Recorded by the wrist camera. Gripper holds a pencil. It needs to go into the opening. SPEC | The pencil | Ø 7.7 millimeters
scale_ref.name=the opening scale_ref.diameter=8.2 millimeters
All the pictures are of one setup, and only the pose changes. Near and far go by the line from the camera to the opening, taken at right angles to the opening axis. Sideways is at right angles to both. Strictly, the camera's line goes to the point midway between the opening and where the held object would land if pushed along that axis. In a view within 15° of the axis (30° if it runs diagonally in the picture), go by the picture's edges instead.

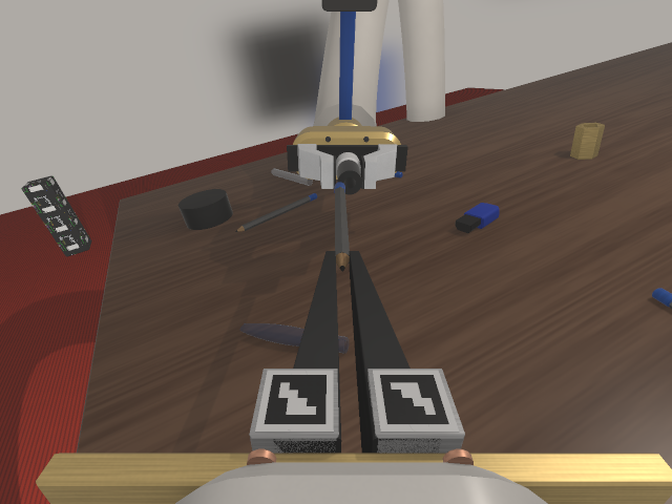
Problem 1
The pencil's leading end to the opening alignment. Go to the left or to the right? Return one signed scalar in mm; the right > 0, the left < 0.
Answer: +7
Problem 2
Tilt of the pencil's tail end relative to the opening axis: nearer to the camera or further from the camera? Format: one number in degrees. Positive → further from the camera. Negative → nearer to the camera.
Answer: 0
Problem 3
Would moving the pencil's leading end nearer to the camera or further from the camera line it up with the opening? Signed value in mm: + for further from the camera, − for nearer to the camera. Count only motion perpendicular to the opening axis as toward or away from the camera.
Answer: -2
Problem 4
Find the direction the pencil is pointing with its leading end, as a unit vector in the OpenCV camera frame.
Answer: [0.01, -0.46, 0.89]

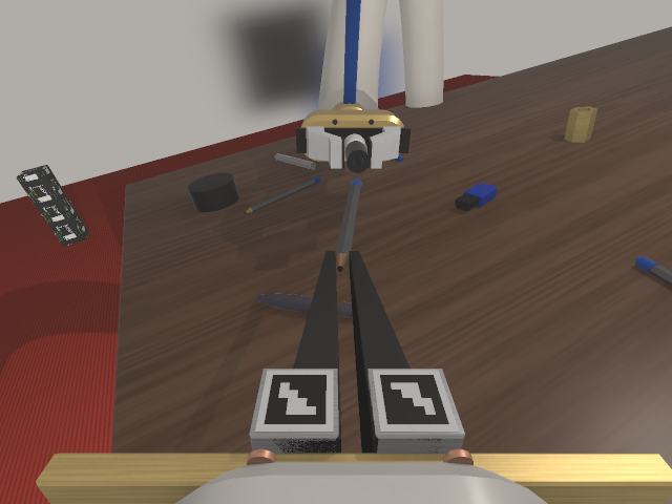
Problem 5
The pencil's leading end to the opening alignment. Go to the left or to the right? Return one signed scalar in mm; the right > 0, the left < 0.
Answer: +5
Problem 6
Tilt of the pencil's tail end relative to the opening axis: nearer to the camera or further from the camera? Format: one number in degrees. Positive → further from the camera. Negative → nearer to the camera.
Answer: -2
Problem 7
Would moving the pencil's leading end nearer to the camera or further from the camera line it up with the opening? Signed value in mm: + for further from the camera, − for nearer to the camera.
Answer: -7
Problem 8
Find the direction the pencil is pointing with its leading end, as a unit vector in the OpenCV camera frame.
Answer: [0.12, -0.48, 0.87]

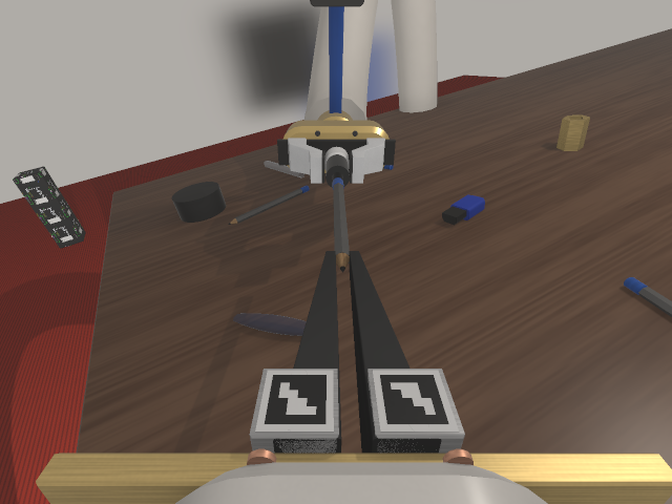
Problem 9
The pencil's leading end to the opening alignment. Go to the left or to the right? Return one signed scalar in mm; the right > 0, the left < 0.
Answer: 0
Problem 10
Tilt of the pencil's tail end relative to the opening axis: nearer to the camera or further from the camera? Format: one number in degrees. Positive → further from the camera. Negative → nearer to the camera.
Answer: 0
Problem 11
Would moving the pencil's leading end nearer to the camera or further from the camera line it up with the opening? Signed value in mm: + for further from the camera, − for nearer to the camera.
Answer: 0
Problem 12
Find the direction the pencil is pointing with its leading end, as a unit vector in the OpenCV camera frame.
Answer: [0.00, -0.49, 0.87]

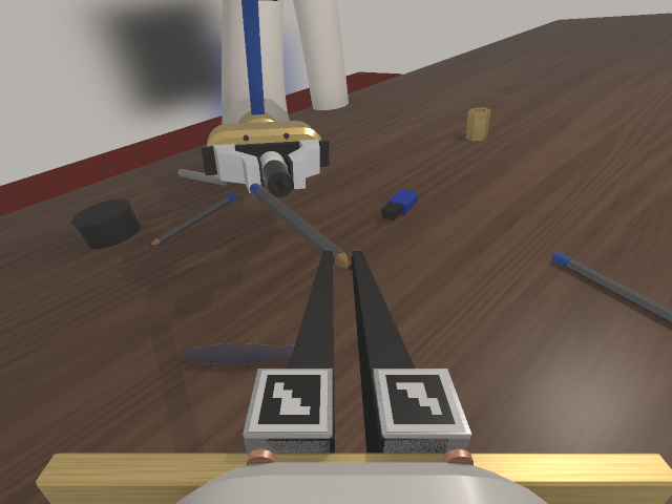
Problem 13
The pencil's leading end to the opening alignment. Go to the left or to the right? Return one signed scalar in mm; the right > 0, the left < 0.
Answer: +17
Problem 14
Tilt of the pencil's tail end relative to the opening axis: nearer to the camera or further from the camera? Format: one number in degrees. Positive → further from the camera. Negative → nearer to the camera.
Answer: +4
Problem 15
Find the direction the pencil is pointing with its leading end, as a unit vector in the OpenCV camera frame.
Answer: [-0.52, -0.43, 0.74]

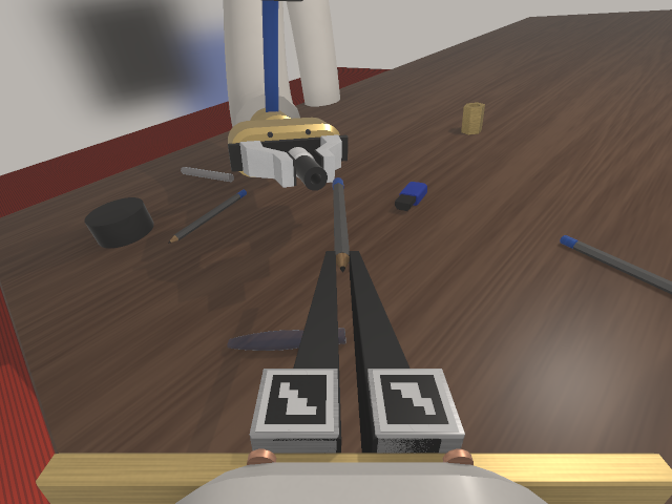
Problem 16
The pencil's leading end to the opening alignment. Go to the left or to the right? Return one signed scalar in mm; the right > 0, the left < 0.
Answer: -13
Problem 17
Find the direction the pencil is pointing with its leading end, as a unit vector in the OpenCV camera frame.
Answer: [0.00, -0.49, 0.87]

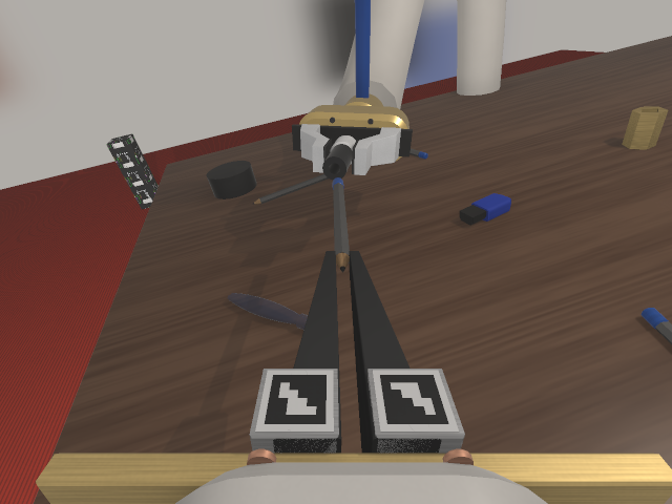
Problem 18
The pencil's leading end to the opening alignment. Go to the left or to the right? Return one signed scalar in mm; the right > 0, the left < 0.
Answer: -7
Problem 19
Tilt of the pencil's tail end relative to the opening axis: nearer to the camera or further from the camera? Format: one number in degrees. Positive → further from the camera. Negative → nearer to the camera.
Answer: -8
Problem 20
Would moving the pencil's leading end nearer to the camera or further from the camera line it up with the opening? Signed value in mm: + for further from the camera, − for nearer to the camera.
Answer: -4
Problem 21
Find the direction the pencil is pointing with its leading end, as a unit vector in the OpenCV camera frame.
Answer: [0.00, -0.49, 0.87]

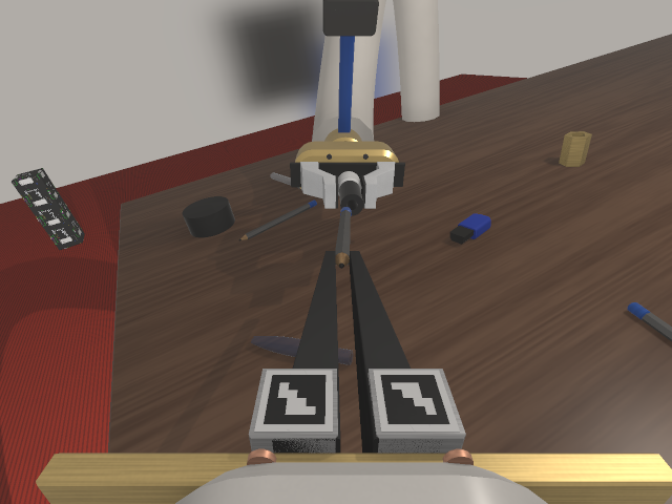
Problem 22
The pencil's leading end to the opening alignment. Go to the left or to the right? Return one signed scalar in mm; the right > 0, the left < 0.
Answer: +5
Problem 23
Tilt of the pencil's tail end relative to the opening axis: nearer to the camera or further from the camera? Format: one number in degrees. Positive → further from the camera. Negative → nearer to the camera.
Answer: -12
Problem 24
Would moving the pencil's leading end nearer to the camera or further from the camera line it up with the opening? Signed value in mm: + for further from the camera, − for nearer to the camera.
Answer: +1
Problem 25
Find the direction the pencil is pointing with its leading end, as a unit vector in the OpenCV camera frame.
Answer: [0.06, -0.31, 0.95]

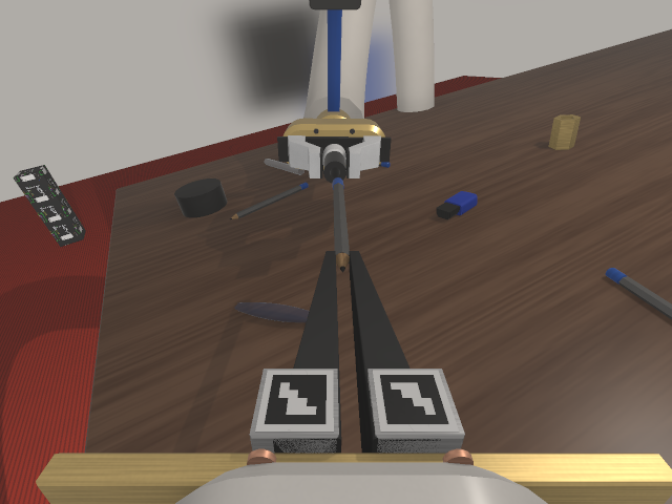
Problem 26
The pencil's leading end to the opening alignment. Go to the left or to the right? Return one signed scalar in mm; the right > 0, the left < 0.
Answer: -2
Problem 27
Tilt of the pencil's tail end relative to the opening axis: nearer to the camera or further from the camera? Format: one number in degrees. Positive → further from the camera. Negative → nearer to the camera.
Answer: 0
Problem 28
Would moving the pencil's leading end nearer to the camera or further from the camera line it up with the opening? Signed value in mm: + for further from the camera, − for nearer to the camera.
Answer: +1
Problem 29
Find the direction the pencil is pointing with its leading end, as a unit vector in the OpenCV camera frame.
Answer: [0.00, -0.49, 0.87]
